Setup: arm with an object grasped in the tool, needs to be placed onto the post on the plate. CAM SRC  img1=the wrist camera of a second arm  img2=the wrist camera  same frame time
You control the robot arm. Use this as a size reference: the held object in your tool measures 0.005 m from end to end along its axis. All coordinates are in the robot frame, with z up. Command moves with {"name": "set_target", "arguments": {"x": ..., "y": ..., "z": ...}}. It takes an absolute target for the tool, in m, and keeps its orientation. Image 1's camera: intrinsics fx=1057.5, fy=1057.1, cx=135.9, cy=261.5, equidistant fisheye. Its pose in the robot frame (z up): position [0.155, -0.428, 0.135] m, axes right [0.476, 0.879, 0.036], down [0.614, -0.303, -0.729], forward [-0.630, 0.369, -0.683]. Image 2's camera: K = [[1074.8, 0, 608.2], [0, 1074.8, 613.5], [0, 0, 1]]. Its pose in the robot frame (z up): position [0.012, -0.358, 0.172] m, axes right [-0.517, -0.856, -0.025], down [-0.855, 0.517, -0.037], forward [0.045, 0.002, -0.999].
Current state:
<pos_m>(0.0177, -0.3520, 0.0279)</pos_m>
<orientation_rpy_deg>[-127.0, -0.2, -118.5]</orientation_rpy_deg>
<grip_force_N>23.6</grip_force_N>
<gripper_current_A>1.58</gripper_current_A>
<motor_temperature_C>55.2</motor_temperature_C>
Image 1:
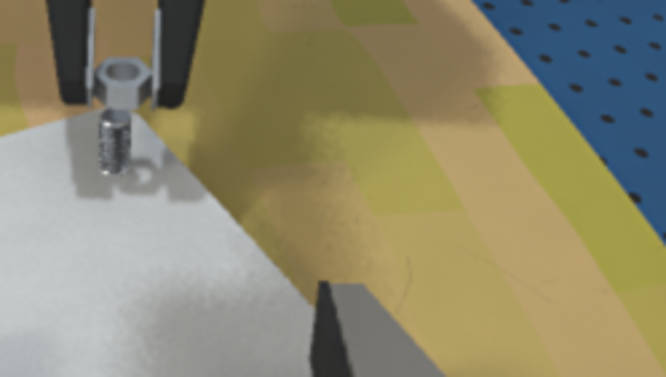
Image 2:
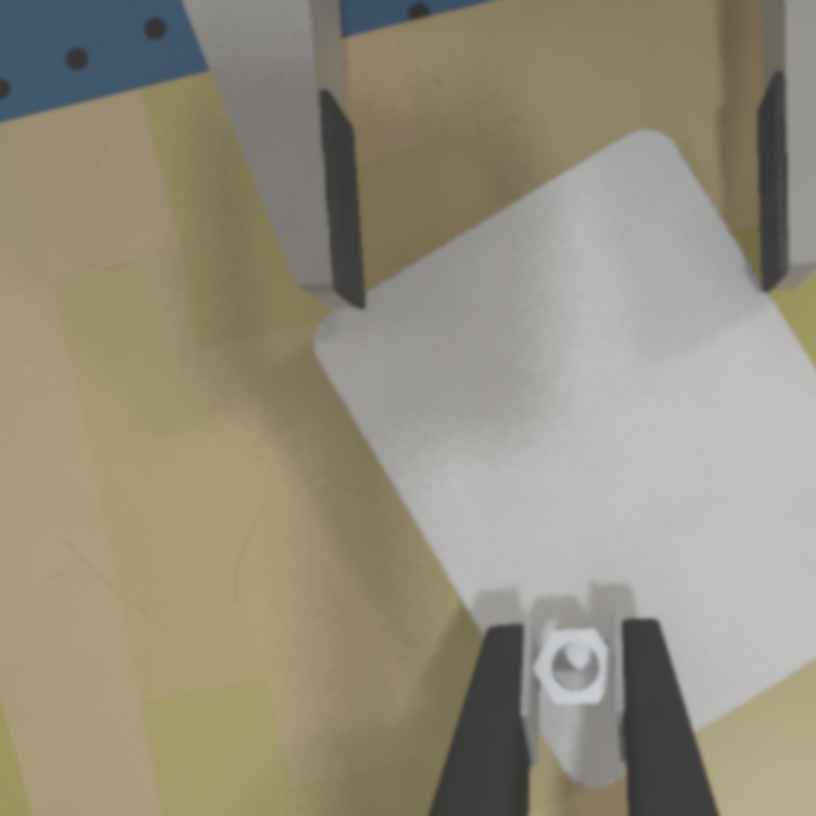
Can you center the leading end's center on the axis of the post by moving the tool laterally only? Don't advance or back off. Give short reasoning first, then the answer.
Now at (0.0177, -0.3520, 0.0279)
Move by (0.0015, -0.0020, 0.0000)
x: 0.0177 + 0.0015 = 0.0192
y: -0.3520 - 0.0020 = -0.3540
z: 0.0279 + 0.0000 = 0.0279
Answer: {"name": "set_target", "arguments": {"x": 0.0192, "y": -0.3540, "z": 0.0279}}
